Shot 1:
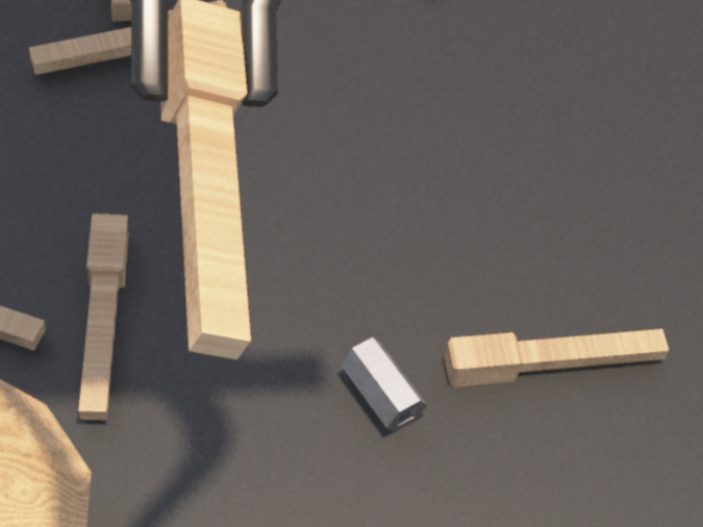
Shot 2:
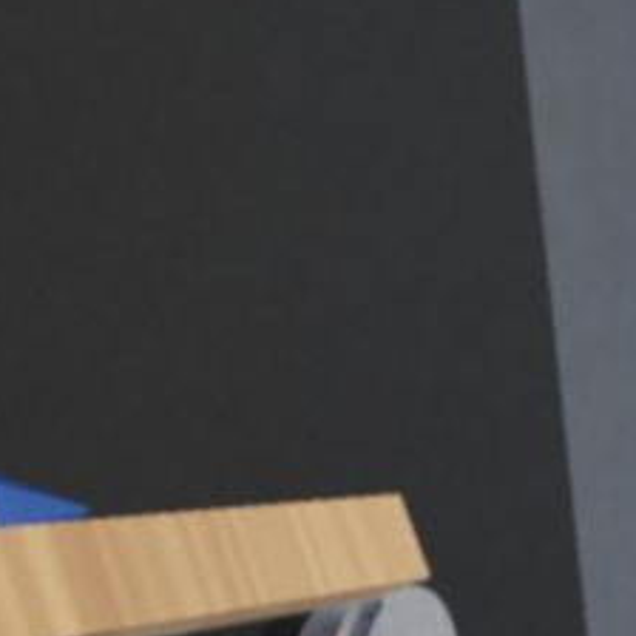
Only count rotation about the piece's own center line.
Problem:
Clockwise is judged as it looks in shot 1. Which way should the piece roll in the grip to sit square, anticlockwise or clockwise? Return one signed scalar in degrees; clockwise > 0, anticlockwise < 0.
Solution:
-15
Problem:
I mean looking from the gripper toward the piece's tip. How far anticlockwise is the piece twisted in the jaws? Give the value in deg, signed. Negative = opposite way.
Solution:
15
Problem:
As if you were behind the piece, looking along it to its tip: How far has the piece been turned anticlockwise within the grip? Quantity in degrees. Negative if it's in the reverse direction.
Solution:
15
